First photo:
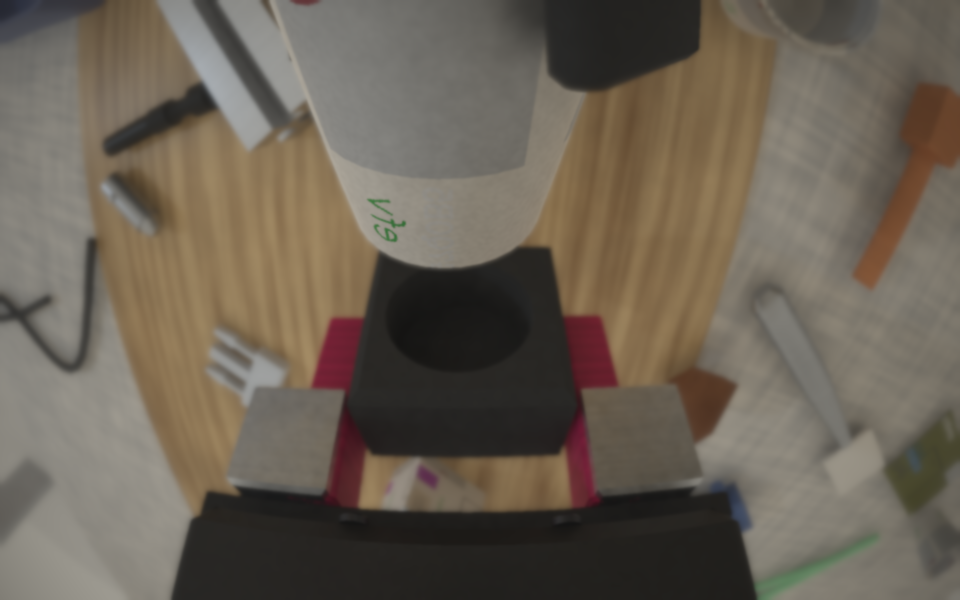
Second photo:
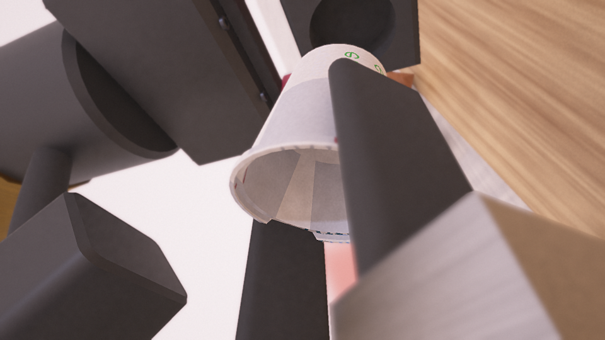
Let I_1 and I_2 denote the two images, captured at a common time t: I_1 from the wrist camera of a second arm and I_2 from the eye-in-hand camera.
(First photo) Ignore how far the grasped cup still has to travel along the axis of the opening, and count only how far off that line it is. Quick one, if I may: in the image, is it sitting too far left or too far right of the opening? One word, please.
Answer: left

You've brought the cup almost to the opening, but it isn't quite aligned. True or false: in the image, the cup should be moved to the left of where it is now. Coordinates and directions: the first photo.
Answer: False

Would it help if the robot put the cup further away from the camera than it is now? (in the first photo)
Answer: Yes

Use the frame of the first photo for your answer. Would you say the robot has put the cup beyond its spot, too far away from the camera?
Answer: No

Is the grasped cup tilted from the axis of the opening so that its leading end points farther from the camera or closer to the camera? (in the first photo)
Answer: farther

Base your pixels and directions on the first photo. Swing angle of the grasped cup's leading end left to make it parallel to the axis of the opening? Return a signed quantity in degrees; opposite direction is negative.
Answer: -2

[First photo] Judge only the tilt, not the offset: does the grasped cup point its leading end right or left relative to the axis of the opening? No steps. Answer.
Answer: left
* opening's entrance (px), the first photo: (459, 310)
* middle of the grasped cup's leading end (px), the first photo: (447, 197)
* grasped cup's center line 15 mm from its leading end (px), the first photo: (446, 111)
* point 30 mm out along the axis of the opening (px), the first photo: (452, 186)
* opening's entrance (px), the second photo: (352, 31)
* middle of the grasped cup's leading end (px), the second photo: (338, 87)
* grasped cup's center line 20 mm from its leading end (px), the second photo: (331, 138)
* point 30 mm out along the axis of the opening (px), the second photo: (356, 81)
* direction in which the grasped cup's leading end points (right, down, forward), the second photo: [0.15, -0.81, 0.56]
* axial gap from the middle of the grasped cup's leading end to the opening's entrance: 31.6 mm
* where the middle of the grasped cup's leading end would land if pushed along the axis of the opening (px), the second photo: (337, 35)
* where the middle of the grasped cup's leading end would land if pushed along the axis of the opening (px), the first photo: (456, 330)
